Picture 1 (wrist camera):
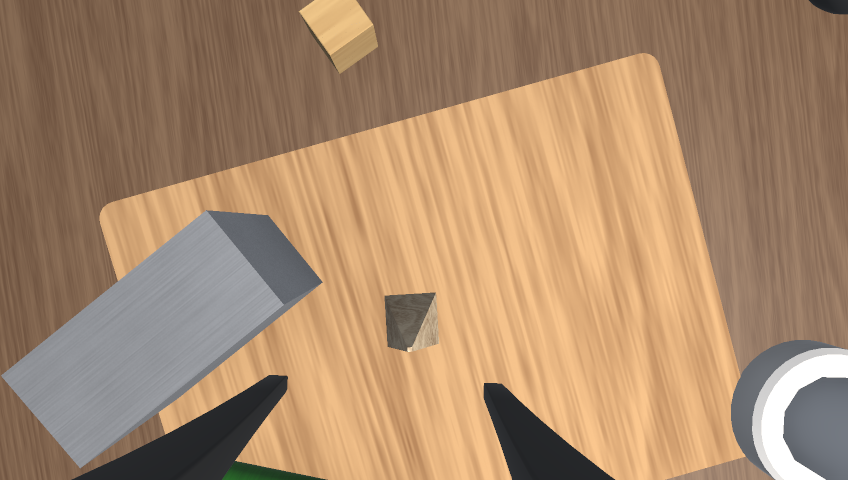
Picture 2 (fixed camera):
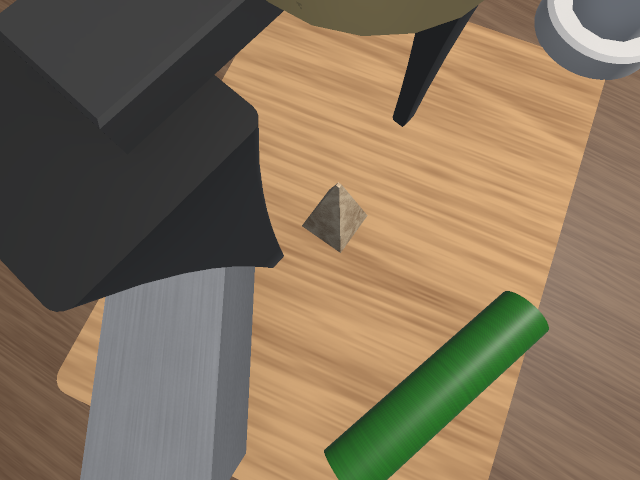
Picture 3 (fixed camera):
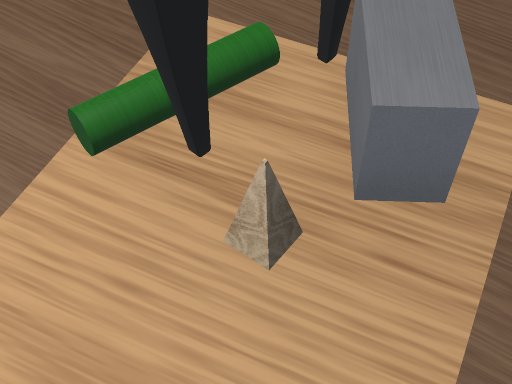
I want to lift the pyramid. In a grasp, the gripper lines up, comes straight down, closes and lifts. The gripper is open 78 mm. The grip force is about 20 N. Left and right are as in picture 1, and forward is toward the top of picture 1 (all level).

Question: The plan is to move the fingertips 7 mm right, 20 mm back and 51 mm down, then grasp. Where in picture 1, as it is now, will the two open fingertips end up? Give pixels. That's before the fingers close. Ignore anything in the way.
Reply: (331, 384) and (481, 389)

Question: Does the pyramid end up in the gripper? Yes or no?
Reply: No

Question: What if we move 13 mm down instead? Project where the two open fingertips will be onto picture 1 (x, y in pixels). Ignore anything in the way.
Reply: (297, 371) and (478, 378)

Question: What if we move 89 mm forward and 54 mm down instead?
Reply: (317, 174) and (468, 180)
